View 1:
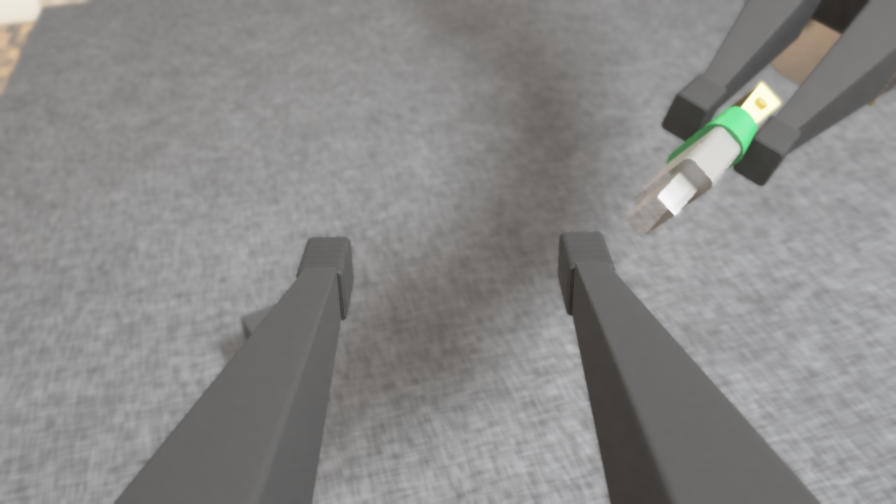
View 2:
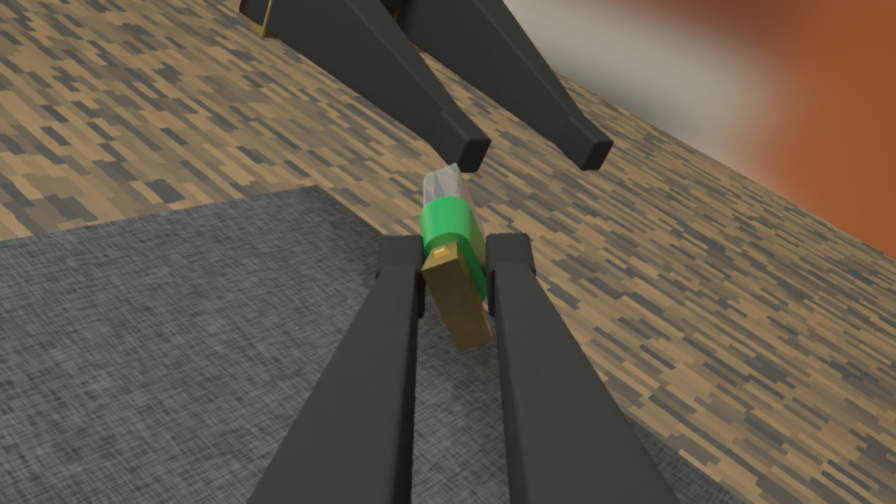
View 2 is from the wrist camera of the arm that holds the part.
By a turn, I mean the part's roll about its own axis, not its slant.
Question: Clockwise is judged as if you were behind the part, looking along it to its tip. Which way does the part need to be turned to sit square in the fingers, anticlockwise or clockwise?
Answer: clockwise
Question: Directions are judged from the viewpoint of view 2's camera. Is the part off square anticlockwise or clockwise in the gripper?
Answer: anticlockwise
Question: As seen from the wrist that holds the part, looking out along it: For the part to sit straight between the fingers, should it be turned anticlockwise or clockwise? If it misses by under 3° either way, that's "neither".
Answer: clockwise
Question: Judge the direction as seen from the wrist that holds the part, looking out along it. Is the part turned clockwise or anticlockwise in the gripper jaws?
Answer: anticlockwise
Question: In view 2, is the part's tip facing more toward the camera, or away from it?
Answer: away
